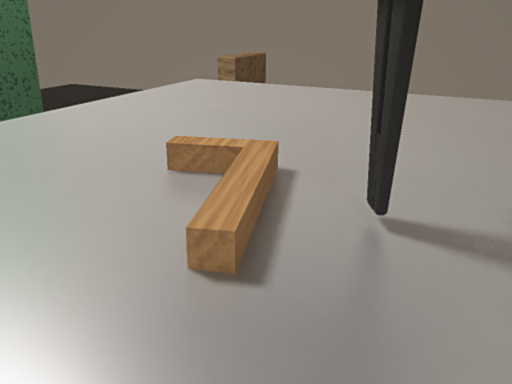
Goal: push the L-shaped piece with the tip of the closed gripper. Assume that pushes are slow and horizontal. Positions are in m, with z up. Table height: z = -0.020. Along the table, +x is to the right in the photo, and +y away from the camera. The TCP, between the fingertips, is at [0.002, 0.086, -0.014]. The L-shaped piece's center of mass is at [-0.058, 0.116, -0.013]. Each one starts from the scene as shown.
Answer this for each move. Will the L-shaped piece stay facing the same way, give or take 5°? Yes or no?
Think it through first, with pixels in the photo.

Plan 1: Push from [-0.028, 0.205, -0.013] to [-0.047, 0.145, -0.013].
Center of mass: [233, 178]
Path: [286, 134] to [256, 161]
Looking along the push, its line passes 0.002 m left of the center of mass.
That leaves almost no lever to turn it.
Answer: Yes

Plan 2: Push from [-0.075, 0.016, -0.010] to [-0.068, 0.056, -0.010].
Center of mass: [233, 178]
Path: [150, 291] to [194, 227]
Looking along the push, its line passes 0.001 m left of the center of mass.
That leaves almost no lever to turn it.
Answer: Yes

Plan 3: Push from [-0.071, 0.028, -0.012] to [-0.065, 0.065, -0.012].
Center of mass: [233, 178]
Path: [172, 275] to [206, 221]
Looking along the push, its line passes 0.001 m right of the center of mass.
That leaves almost no lever to turn it.
Answer: Yes
